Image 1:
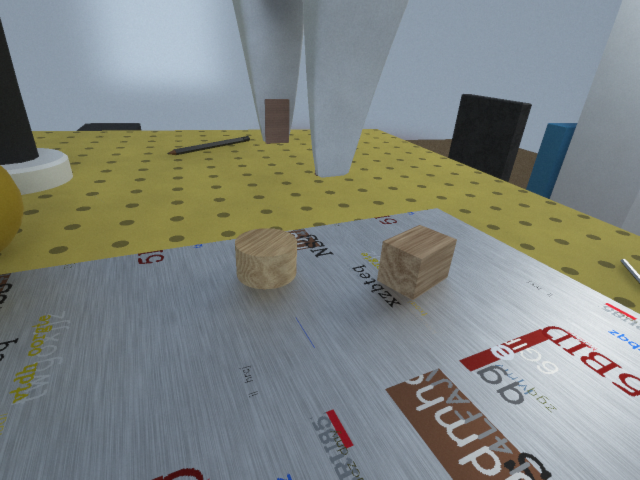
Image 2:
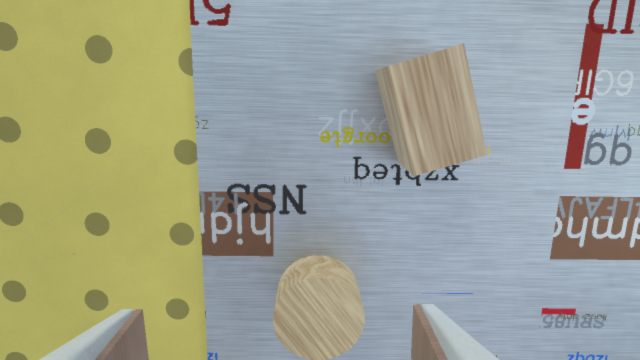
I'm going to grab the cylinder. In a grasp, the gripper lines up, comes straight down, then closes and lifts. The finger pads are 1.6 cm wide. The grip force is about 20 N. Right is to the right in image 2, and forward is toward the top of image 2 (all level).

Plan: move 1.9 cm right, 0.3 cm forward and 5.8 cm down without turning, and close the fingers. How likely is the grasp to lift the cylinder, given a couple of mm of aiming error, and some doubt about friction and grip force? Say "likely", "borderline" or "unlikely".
unlikely

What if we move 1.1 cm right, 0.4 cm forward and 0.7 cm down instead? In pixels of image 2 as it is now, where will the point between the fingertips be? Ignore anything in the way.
(321, 306)

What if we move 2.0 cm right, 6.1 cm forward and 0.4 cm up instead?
(360, 97)
